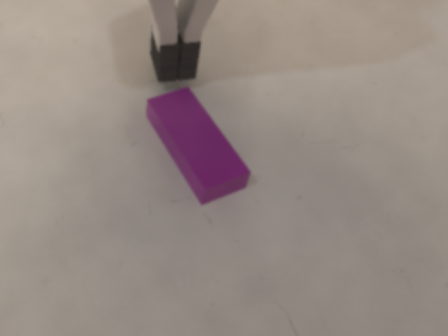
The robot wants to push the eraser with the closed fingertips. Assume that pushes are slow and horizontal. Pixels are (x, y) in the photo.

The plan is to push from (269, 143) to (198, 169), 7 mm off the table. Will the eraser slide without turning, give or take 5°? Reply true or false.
false
